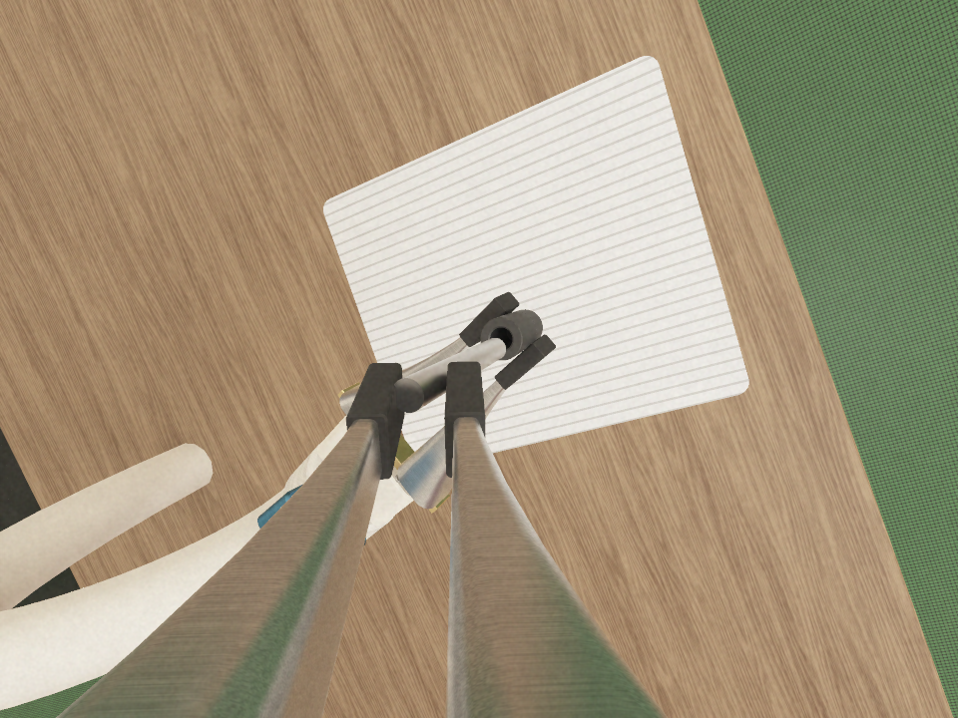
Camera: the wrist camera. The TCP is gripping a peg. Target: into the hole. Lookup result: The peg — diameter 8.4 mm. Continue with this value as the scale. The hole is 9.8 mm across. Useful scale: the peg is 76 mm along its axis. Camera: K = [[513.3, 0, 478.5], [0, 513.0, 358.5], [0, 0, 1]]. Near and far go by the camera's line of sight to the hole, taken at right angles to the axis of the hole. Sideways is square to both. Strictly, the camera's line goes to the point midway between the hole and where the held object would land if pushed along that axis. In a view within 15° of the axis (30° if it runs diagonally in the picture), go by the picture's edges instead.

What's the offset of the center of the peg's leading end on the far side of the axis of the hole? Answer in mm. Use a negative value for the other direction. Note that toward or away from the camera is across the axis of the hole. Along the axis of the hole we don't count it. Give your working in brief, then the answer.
Tip at (495, 348), hole at (500, 339)
Gap along the axis ≈ 25.3 mm
Pushed straight in, it lands at (511, 340)
Its miss has a component of 9.0 px closer to the camera
Scale that way ≈ 2.29 px/mm
Offset = 9.0 / 2.29 = 3.9 mm
Answer: -3.9
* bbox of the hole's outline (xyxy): [489, 327, 512, 350]
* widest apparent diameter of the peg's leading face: 22 px
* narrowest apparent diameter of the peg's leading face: 21 px
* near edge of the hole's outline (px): (510, 334)
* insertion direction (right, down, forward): [0.30, -0.16, 0.94]
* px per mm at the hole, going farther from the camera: 2.3
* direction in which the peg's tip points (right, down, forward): [0.30, -0.16, 0.94]
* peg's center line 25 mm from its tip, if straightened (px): (474, 360)
